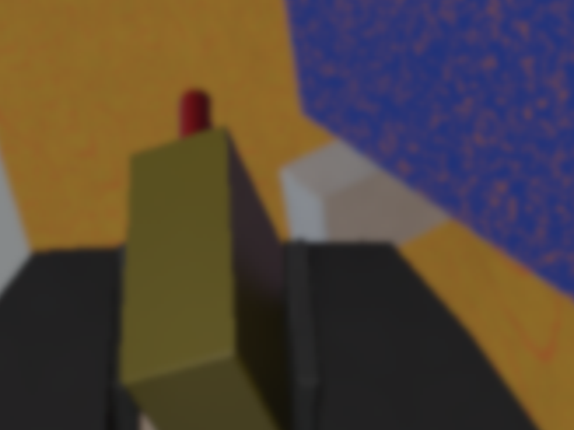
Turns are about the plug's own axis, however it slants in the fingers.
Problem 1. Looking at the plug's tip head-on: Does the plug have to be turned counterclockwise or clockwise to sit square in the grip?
Counterclockwise

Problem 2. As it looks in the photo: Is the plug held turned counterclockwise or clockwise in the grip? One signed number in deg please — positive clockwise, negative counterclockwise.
-19.9

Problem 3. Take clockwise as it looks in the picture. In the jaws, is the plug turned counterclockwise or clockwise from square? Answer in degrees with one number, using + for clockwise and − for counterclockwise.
-19.9

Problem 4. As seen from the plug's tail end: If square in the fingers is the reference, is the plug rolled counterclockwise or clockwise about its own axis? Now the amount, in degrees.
Counterclockwise, 19.9°
